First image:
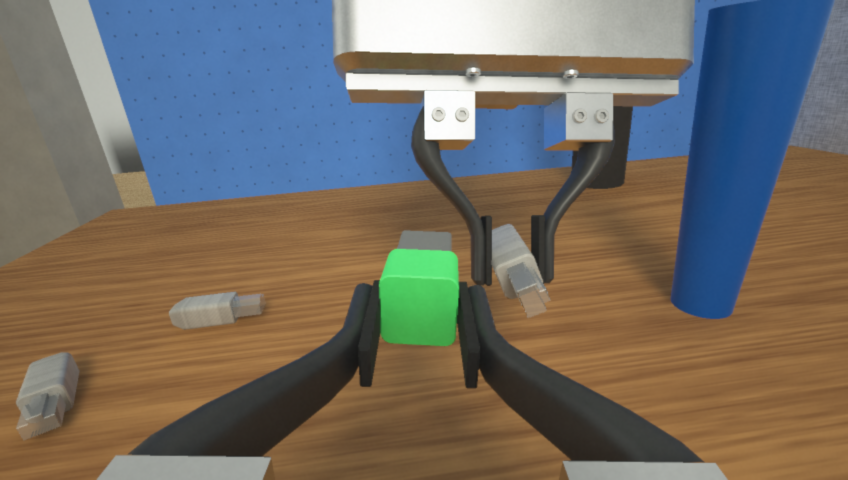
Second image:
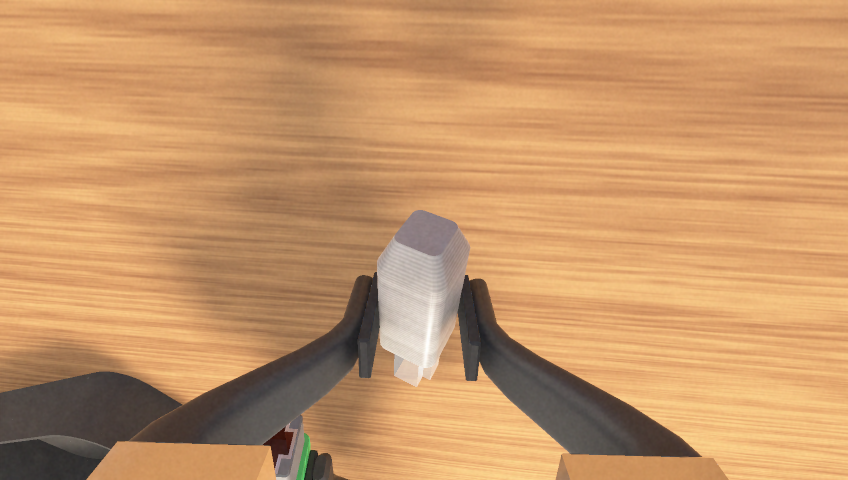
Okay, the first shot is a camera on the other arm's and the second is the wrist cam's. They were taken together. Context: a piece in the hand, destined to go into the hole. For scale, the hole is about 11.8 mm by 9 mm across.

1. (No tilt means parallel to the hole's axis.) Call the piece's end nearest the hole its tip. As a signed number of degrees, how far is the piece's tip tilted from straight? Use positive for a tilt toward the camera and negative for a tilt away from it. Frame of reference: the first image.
-2.8°

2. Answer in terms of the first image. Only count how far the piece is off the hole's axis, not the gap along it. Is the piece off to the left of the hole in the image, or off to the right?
It's off to the right.

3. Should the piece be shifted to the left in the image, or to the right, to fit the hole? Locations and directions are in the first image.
It should be shifted to the left.

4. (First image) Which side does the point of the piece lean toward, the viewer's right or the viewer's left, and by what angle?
The viewer's right, 6.3°

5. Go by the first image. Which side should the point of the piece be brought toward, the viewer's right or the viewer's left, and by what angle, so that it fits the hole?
The viewer's left, 6.3°

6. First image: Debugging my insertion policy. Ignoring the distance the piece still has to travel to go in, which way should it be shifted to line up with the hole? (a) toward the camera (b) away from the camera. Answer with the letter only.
a

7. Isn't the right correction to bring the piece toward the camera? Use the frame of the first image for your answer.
Yes

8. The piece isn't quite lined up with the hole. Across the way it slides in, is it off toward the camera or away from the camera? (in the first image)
away
